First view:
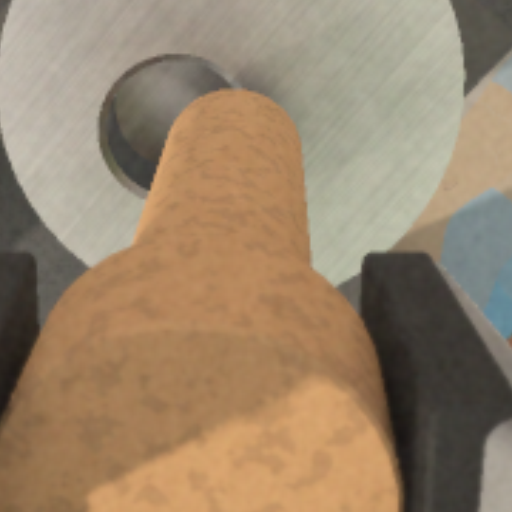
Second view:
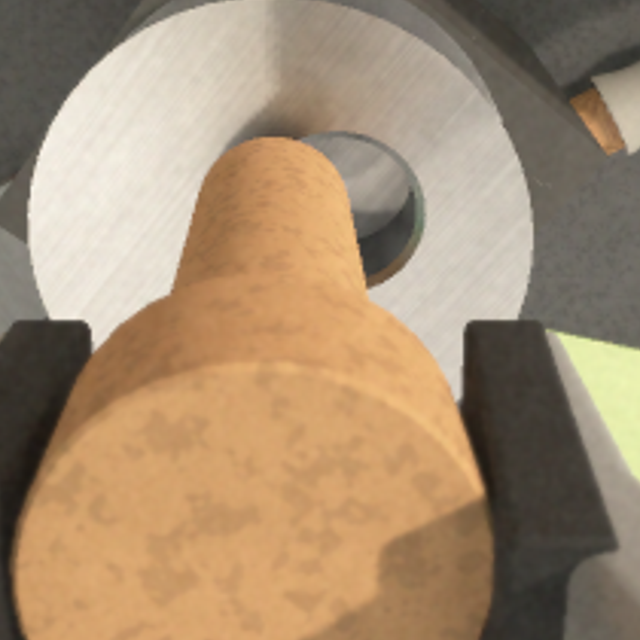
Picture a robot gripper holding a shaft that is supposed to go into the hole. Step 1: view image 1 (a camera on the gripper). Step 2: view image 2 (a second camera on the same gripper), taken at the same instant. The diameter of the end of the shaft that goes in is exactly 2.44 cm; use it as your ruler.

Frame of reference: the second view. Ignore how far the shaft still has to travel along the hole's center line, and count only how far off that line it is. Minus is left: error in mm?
-10.7 mm
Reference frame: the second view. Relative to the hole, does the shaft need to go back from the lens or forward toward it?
Back from the lens, 1.2 mm.
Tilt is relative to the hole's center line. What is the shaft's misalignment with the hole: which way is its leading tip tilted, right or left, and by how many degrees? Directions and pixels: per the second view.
Left, 3.6 degrees
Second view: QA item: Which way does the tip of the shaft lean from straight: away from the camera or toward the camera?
The tip leans 4.1° away from the camera.
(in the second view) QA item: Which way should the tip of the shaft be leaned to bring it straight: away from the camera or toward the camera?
The tip should be leaned 4.1° toward the camera.
